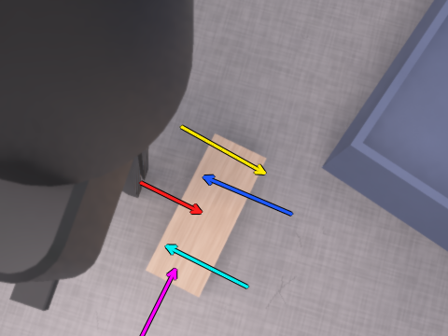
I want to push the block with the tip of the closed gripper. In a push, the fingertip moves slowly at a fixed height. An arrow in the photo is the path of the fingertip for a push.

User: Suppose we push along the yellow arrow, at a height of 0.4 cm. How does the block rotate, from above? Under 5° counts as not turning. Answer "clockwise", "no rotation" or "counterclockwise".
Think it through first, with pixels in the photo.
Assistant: The push goes from (181, 127) to (264, 172).
In the photo, it goes mostly right.
The center of mass is at (206, 216).
The push's line passes above the center of mass.
Pushing right, above the center of mass, turns it clockwise.
Answer: clockwise
